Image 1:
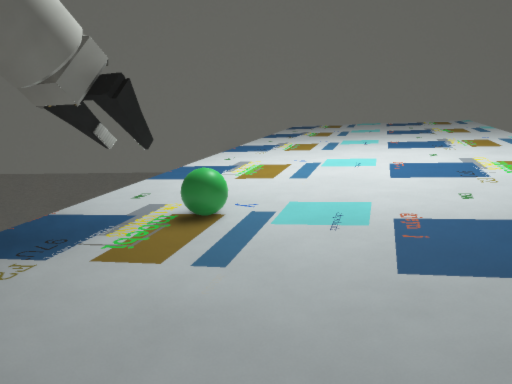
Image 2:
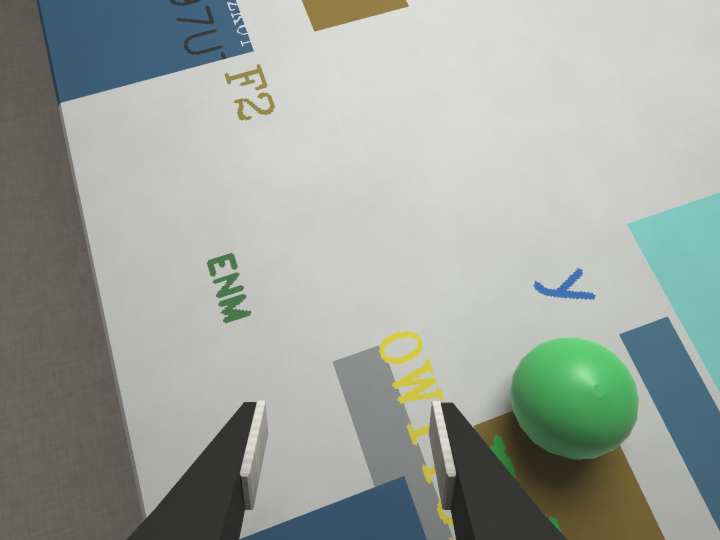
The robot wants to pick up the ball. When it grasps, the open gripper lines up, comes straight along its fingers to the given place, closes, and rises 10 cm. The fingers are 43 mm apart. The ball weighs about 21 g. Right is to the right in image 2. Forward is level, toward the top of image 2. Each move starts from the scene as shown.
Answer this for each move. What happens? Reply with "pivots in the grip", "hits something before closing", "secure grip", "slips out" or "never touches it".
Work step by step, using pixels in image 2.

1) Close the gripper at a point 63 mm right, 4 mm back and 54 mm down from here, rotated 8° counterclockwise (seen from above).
Open fingertips: [464, 446] and [580, 428]
Their height above the table: 7 mm
Way in: a finger hits the ball at [607, 451].
Answer: hits something before closing

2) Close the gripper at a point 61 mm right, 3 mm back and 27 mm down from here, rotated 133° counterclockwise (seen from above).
Open fingertips: [493, 381] and [597, 486]
Their height above the table: 33 mm
Way in: clear.
The fingers overlap it by 16 mm from their tips.
They meet a corner or a slope.
That's too steep for friction to hold.
Answer: slips out
